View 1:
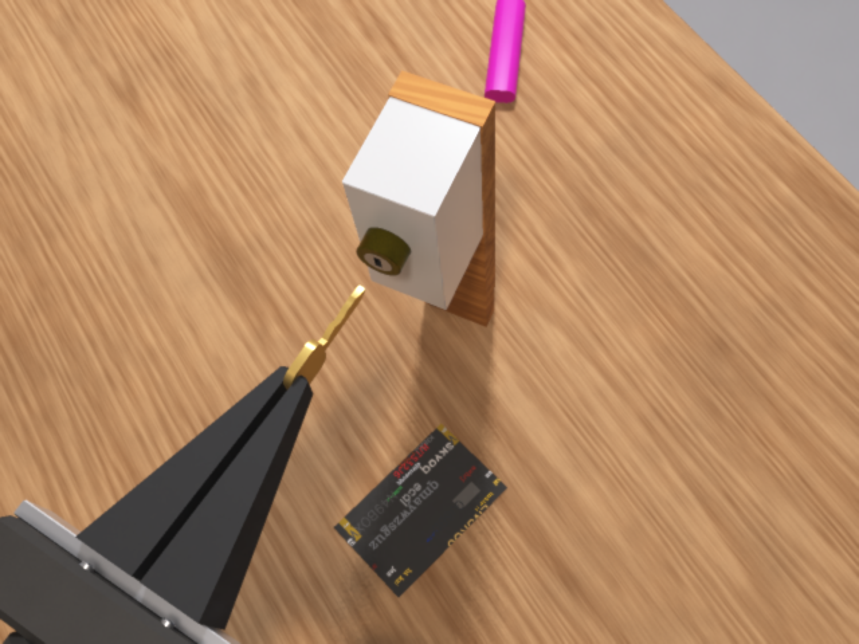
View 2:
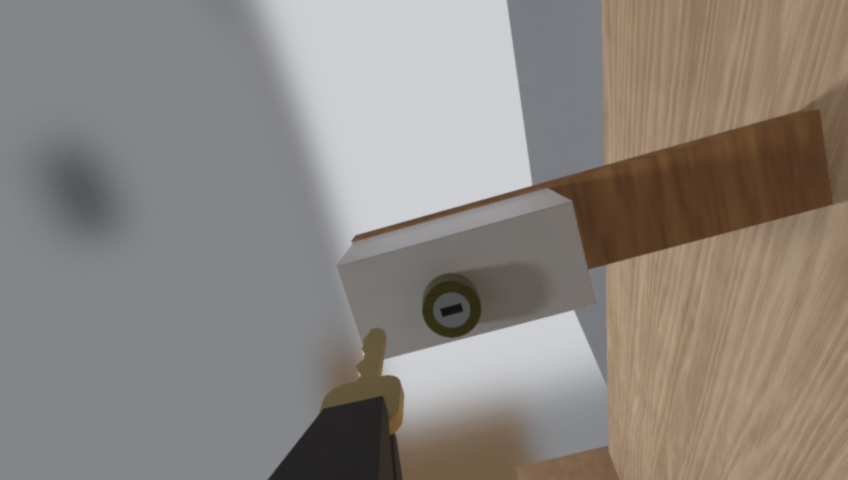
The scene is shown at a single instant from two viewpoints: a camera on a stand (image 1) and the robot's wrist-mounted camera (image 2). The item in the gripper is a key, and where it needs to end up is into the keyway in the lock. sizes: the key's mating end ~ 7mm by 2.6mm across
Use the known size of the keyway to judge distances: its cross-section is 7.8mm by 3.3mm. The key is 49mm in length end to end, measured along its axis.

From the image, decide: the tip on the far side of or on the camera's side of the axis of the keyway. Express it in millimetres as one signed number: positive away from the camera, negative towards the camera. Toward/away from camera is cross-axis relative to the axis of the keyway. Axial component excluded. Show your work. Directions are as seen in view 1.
View 1: tip at (362, 288), keyway at (377, 262)
View 2: tip at (375, 331), keyway at (451, 310)
Let g be the gap along the axis, d the offset away from view 1's camera, and s the offset to the right in view 1
s ≈ -0.7 mm
In view 1 it looks 11.8 mm out along the axis: 0.93 g + 0.36 d = 11.8
In view 2 it looks -24.3 mm across the axis (right is positive): 0.99 d + 0.14 s = -24.3
Solving: g = 22.2 mm, d = -24.4 mm
=> -24.4
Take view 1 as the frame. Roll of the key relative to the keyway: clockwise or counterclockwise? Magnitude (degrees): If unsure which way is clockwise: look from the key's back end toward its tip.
2° clockwise
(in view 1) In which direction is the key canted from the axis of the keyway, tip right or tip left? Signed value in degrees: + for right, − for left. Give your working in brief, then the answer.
Tip at (362, 288)
30 mm back along its center line: (318, 349)
If it were straight, that would be at (327, 354)
The difference has a component of 9.7 px left
At about 2.65 px/mm, that's 9.7 / 2.65 = 3.7 mm
Its back end leans asin(3.7 / 30) = 7° that way, so its tip points right
=> +7
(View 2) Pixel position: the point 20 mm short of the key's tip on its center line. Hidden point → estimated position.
(369, 366)
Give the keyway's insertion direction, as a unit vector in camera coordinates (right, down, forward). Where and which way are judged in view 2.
[0.02, -0.20, 0.98]
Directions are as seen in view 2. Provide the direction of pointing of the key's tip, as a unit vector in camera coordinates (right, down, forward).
[0.00, -0.32, 0.95]
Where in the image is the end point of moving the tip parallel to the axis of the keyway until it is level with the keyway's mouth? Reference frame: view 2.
(382, 308)
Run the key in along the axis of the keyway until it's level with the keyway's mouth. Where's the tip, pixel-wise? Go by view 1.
(386, 242)
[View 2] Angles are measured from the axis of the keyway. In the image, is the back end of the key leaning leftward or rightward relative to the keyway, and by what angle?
Rightward, 2°
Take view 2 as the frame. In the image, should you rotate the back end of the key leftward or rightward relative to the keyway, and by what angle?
Leftward, 2°
